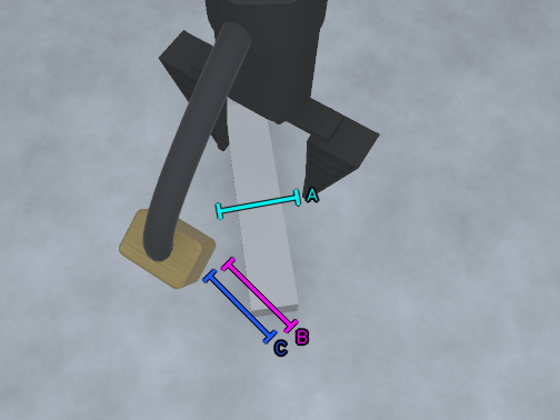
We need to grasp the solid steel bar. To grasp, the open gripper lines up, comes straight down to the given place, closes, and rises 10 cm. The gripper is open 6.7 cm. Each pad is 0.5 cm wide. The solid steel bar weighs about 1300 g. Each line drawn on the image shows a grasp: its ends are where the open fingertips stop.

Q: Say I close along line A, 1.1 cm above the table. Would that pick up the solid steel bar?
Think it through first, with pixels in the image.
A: Open fingertips: (219, 211) and (297, 197)
Way in: clear.
The fingers overlap it by 1.3 cm from their tips.
Width at the pads: 3.6 cm
Once gripped, the pads press on it head-on.
Weight: about 1300 g
Center of mass: (258, 202), 0.1 cm horizontally from the middle of where it's gripped
The pads can hold that.
Answer: Yes
